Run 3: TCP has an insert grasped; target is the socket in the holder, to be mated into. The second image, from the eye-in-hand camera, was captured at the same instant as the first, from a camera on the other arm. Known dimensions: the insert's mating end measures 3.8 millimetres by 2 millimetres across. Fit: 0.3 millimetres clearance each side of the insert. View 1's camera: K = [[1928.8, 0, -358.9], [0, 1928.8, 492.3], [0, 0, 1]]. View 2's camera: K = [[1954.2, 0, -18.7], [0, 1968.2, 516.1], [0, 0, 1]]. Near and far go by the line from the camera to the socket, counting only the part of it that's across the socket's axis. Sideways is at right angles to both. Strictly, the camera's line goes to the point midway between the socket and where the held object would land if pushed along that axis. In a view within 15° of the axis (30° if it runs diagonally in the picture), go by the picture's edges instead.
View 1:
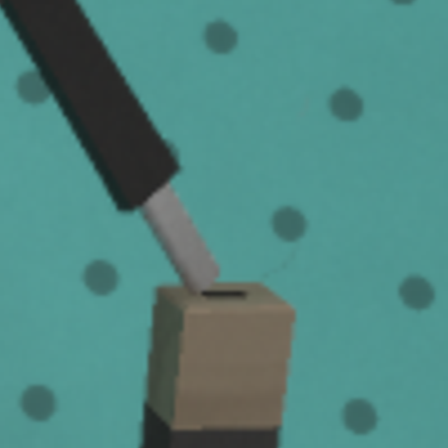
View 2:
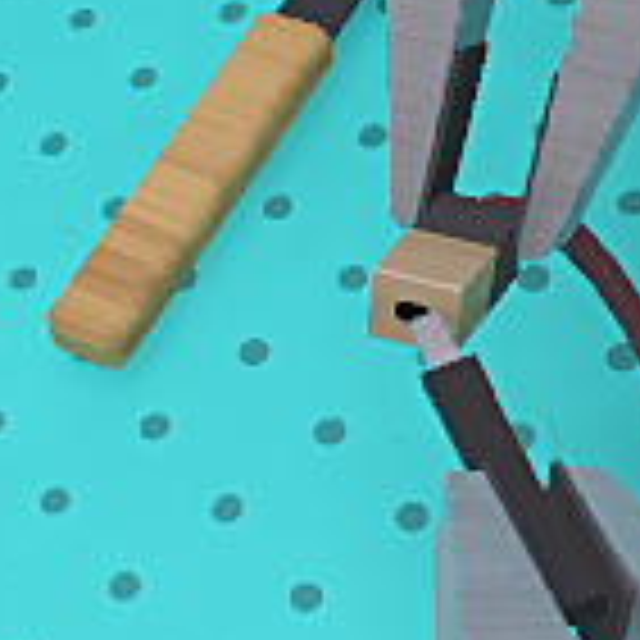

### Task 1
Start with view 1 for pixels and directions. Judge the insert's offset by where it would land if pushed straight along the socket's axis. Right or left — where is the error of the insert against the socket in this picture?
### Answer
Left
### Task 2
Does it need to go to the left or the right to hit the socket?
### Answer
right
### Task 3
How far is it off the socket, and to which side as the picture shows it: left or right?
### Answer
1.7 mm to the left
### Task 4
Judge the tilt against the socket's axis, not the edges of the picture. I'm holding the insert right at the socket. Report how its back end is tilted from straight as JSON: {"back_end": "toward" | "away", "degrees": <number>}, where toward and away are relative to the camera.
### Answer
{"back_end": "toward", "degrees": 12}
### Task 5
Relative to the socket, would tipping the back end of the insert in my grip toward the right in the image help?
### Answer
Yes
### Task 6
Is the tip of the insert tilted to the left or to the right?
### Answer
The tip is tilted to the right.
